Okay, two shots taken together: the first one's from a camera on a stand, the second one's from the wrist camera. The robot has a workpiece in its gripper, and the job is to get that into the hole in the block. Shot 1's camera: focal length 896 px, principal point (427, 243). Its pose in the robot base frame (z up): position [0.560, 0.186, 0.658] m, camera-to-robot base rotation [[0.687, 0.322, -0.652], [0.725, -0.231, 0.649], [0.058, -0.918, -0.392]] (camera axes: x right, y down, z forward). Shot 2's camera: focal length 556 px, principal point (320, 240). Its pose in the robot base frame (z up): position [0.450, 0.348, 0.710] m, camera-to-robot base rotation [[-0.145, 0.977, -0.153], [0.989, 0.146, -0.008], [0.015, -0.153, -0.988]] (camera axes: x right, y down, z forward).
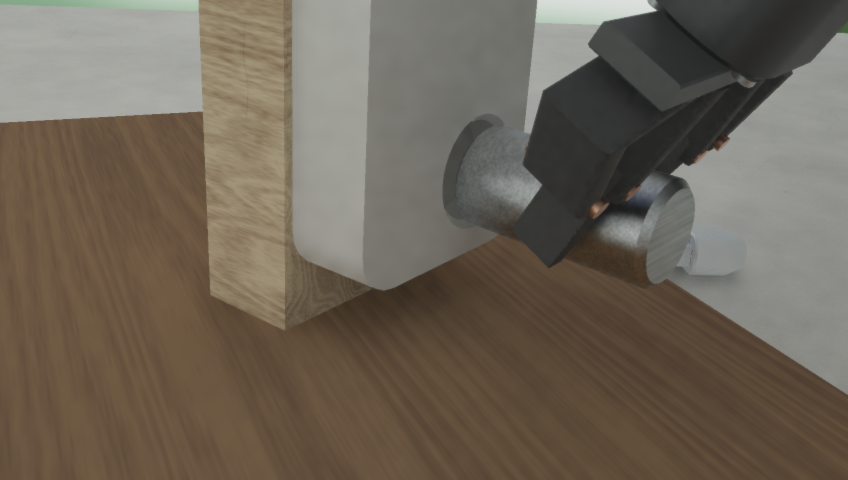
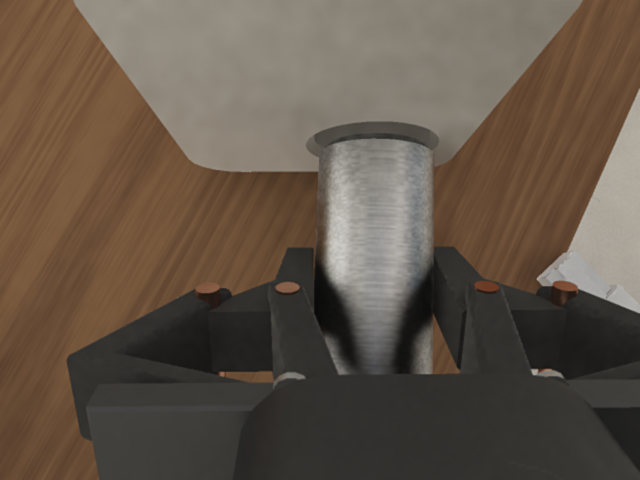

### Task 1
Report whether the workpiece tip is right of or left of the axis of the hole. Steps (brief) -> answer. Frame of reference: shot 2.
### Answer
Leading end at (376, 148), hole at (371, 145)
Gap along the axis ≈ 0.7 mm
Pushed straight in, it lands at (376, 146)
Its miss has a component of 4.6 px right
Scale that way ≈ 4.19 px/mm
Offset = 4.6 / 4.19 = 1.1 mm
So: right

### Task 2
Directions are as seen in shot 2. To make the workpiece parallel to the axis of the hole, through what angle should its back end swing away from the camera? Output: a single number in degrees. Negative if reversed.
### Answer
-1

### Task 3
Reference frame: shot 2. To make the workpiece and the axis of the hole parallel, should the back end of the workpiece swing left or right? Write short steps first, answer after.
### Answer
Leading end at (376, 148)
50 mm back along its center line: (371, 361)
If it were straight, that would be at (381, 361)
The difference has a component of 10.2 px left
At about 4.43 px/mm, that's 10.2 / 4.43 = 2.3 mm
Its back end leans asin(2.3 / 50) = 3° that way, so its leading end points right
So: right

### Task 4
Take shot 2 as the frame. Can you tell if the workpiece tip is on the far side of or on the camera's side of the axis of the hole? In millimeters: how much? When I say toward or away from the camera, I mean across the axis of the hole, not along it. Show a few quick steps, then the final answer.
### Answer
Shot 2: leading end at (376, 148), hole at (371, 145)
Shot 1: leading end at (482, 173), hole at (477, 171)
Let g be the gap along the axis, d the offset away from shot 2's camera, and s the offset to the right in shot 2
s ≈ 1.1 mm
In shot 2 it looks 0.9 mm out along the axis: 0.95 g + 0.31 d = 0.9
In shot 1 it looks 0.1 mm across the axis (down is positive): 0.88 d - 0.47 s = 0.1
Solving: g = 0.7 mm, d = 0.7 mm
So: 0.7 mm to the far side
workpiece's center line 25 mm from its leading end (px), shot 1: (560, 199)
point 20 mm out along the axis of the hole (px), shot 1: (541, 190)
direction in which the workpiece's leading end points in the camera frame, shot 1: [-0.76, -0.31, 0.57]
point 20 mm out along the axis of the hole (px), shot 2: (373, 227)
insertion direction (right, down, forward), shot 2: [-0.01, -0.99, 0.15]
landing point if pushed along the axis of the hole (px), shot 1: (480, 172)

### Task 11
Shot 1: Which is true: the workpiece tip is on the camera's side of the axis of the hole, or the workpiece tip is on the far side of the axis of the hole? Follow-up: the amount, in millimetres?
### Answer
1.3 mm to the far side

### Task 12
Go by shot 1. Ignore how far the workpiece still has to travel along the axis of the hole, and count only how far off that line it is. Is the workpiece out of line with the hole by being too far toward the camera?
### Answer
No

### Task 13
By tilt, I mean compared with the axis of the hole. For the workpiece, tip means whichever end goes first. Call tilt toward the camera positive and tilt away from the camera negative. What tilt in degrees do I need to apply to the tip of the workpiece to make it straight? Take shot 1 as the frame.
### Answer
+2°

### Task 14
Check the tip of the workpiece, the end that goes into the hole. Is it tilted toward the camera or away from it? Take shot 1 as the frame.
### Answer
Away from it
